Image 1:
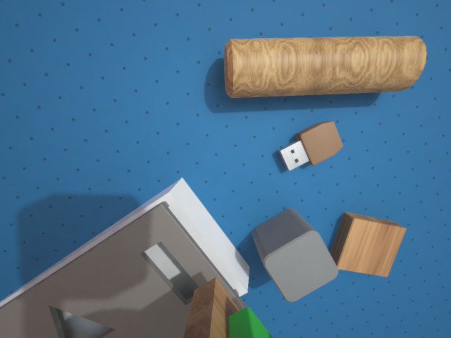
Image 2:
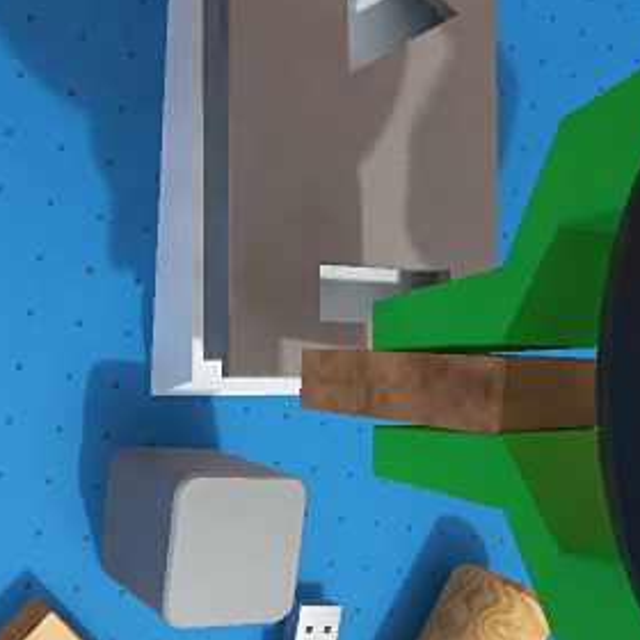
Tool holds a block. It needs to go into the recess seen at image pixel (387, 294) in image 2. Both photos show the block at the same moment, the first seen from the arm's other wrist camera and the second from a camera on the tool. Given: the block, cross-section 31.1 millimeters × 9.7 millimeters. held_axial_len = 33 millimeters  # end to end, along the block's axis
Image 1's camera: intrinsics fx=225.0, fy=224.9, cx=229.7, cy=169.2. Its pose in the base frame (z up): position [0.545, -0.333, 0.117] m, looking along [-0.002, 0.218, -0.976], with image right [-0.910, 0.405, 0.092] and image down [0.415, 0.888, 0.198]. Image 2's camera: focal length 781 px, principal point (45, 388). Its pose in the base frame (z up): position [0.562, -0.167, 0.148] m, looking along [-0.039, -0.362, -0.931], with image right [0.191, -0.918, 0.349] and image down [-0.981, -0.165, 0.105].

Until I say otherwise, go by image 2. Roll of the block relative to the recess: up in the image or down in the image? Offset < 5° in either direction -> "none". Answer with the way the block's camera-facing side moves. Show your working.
Across its leading end, its midline runs from (363, 403) to (366, 352)
Matched to the recess, that would run from (363, 403) to (366, 352)
So it's rolled about 0°
Answer: none
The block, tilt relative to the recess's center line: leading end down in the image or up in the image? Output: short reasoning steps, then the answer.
Leading end at (365, 378)
30 mm back along its center line: (546, 392)
If it were straight, that would be at (529, 375)
The difference has a component of 19.9 px down in the image
At about 7.39 px/mm, that's 19.9 / 7.39 = 2.7 mm
Its rear end leans asin(2.7 / 30) = 5° that way, so its leading end points up in the image
Answer: Up
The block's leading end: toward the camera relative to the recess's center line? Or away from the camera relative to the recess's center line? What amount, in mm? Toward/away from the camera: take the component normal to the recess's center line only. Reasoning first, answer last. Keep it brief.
Image 2: leading end at (365, 378), recess at (387, 294)
Image 1: leading end at (227, 314), recess at (173, 274)
Let g be the gap along the axis, d the offset away from image 2's camera, and s the offset downward in image 2
s ≈ 14.7 mm
In image 2 it looks -5.0 mm out along the axis: 0.7 g + 0.71 d - 0.04 s = -5.0
In image 1 it looks 7.9 mm out along the axis: 0.66 g - 0.4 d - 0.64 s = 7.9
Solving: g = 14.1 mm, d = -20.1 mm
Answer: Toward, 20.1 mm
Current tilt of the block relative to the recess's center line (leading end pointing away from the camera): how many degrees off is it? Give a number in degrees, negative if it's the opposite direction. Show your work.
Leading end at (365, 378)
30 mm back along its center line: (546, 392)
If it were straight, that would be at (529, 375)
The difference has a component of 18.5 px away from the camera
At about 5.32 px/mm, that's 18.5 / 5.32 = 3.5 mm
Its rear end leans asin(3.5 / 30) = 7° that way, so its leading end points toward the camera
Answer: -7
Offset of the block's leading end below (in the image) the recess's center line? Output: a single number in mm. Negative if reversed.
14.7
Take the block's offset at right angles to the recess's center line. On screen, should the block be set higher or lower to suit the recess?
higher
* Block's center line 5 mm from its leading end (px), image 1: (227, 324)
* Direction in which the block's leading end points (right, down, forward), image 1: [0.00, -0.11, 0.99]
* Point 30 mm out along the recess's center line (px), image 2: (530, 273)
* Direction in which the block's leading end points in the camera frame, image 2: [-0.46, -0.08, 0.88]
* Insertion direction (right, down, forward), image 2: [-0.35, 0.00, 0.94]
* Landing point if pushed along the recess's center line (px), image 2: (310, 379)
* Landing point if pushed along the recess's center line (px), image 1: (228, 286)
